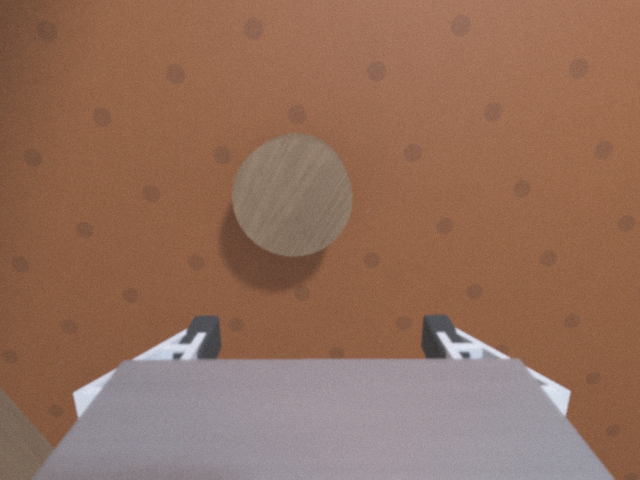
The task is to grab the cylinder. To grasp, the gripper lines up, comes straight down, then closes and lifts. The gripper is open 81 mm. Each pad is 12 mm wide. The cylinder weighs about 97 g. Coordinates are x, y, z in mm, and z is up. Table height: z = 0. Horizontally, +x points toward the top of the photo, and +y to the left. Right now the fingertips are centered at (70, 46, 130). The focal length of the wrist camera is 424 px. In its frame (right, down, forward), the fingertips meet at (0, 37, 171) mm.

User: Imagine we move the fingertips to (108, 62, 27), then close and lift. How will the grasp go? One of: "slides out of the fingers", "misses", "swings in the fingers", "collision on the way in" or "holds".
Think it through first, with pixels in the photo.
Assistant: Open fingertips: (227, 191) and (360, 190)
Their height above the table: 27 mm
Way in: clear.
The fingers overlap it by 17 mm from their tips.
Width at the pads: 68 mm
Once gripped, the pads press on it head-on.
Weight: about 97 g
Center of mass: (294, 192), 2 mm horizontally from the middle of where it's gripped
The pads can hold that.
Answer: holds
